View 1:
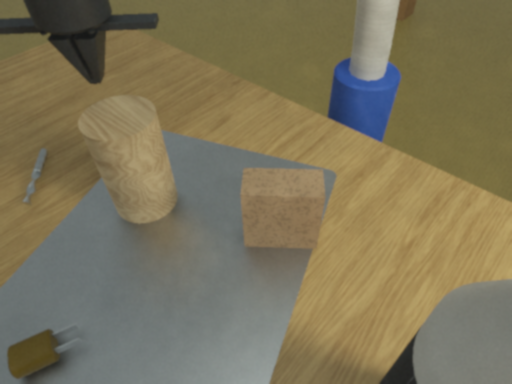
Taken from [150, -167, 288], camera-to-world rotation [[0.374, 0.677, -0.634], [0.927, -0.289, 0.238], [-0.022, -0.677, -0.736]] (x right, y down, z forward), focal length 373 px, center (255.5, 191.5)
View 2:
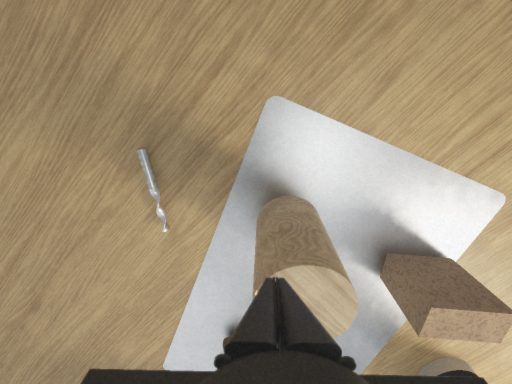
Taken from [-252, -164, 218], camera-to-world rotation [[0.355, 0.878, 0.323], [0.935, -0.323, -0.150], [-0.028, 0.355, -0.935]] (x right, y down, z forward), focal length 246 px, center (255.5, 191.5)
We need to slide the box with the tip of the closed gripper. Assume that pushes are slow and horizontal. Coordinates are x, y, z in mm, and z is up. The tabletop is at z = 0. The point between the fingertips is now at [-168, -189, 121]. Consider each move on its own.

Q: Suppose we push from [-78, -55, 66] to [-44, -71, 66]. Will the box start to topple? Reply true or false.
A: true

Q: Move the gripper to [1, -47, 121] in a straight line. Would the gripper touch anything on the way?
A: No

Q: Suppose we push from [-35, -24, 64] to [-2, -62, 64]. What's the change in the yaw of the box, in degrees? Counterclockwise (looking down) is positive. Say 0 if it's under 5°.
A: -21

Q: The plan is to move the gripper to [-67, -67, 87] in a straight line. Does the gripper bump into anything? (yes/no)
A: no
